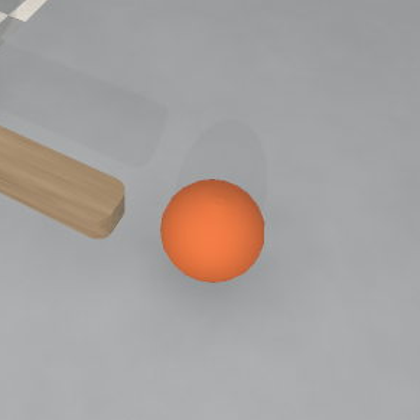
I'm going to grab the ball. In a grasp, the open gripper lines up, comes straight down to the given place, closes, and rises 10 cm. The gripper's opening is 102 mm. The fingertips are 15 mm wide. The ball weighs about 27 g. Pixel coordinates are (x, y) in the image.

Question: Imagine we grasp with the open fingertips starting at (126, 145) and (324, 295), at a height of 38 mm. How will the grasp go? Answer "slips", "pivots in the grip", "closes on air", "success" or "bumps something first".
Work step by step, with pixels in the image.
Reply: Way in: clear.
The fingers overlap it by 6 mm from their tips.
They meet a corner or a slope.
That's too steep for friction to hold.
Answer: slips
